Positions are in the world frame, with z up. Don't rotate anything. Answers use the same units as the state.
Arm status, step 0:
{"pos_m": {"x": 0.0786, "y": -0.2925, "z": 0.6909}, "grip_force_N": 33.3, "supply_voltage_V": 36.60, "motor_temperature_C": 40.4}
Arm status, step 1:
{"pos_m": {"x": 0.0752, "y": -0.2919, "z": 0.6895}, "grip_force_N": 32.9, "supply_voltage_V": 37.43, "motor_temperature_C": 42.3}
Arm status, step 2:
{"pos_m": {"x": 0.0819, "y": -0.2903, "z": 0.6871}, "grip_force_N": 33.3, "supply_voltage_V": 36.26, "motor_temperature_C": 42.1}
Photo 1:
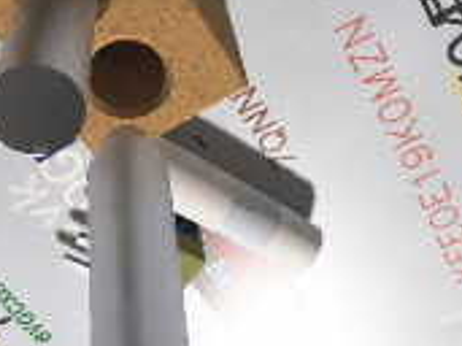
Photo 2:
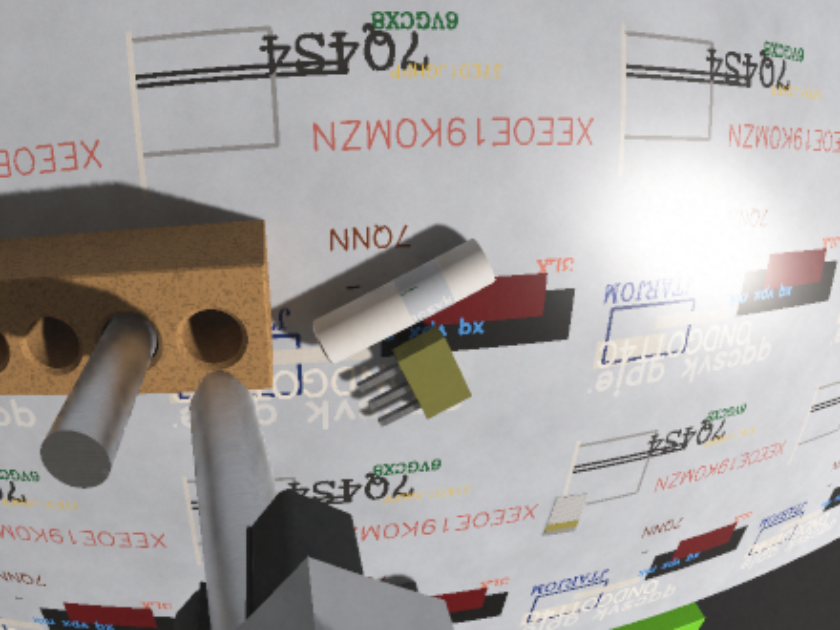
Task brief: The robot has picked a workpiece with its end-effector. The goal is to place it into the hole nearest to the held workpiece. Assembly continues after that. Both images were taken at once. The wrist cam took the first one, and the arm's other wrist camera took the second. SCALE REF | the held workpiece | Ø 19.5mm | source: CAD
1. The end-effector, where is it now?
{"x": 0.0819, "y": -0.2903, "z": 0.6871}
